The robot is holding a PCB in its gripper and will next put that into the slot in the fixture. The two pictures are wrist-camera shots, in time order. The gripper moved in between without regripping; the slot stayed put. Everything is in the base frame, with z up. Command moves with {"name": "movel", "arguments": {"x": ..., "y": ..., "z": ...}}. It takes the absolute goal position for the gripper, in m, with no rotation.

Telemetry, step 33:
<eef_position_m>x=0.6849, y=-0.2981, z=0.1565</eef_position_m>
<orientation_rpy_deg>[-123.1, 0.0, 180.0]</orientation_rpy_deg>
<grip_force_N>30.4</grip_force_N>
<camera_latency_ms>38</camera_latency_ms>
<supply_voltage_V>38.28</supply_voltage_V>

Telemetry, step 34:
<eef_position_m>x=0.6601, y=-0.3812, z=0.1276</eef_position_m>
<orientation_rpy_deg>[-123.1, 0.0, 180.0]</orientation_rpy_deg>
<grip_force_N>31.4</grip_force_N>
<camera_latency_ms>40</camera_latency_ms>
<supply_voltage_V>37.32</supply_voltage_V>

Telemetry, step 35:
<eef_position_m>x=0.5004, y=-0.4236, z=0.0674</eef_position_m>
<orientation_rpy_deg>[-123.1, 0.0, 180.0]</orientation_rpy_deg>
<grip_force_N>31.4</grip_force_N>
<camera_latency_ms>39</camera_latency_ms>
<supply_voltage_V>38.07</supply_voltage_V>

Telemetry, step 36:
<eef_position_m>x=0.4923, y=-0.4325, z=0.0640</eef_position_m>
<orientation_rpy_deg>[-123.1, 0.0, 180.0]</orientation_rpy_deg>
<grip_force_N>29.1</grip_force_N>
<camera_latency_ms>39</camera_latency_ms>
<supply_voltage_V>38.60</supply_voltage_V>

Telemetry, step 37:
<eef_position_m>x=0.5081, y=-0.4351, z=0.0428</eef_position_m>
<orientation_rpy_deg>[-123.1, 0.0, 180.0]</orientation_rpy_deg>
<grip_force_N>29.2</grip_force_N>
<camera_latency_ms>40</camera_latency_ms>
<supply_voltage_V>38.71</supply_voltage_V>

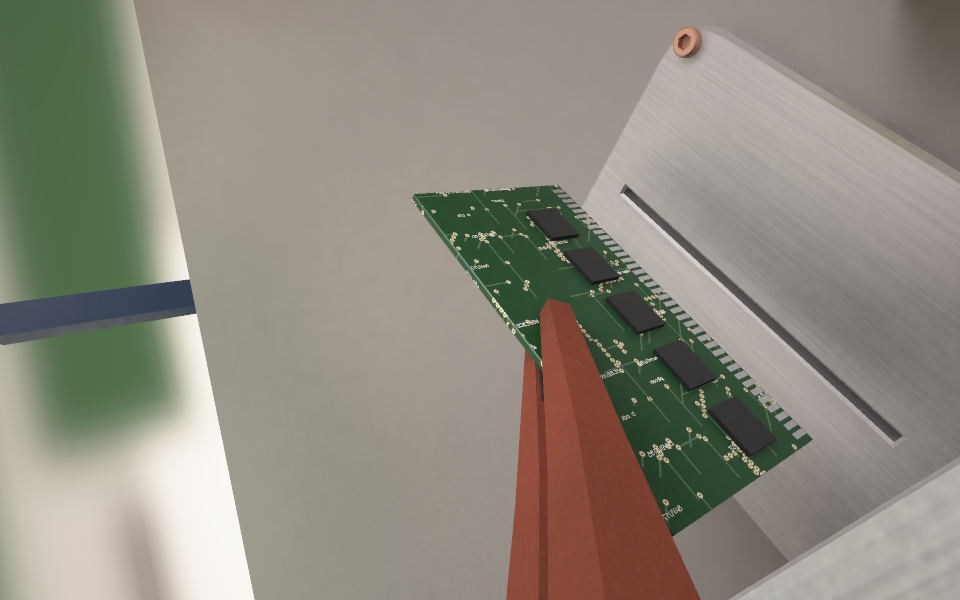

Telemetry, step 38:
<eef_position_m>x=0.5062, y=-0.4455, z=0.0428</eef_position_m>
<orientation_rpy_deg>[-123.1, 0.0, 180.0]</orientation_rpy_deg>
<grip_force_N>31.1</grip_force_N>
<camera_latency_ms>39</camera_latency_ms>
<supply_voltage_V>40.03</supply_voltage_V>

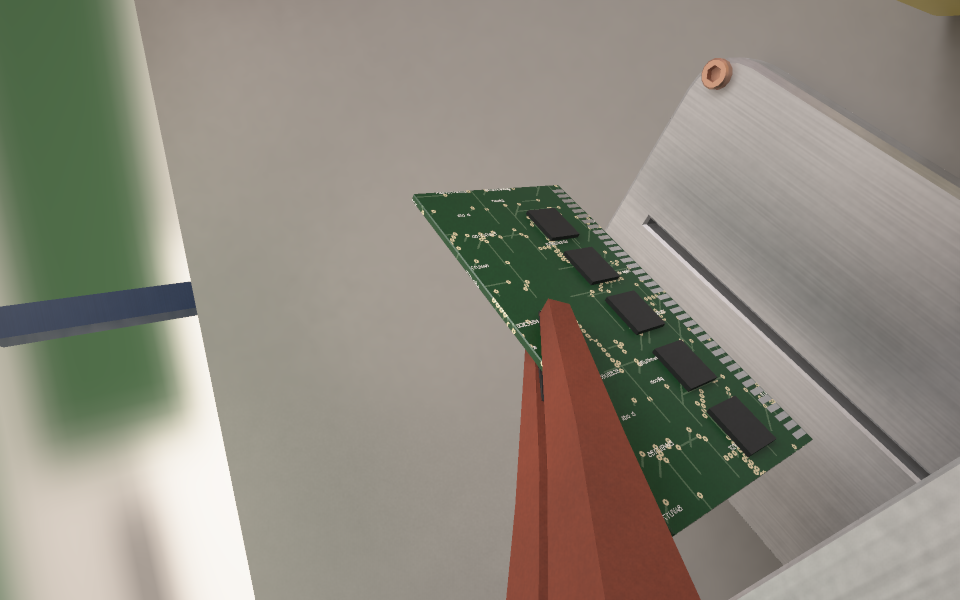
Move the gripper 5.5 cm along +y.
{"name": "movel", "arguments": {"x": 0.5062, "y": -0.3905, "z": 0.0428}}
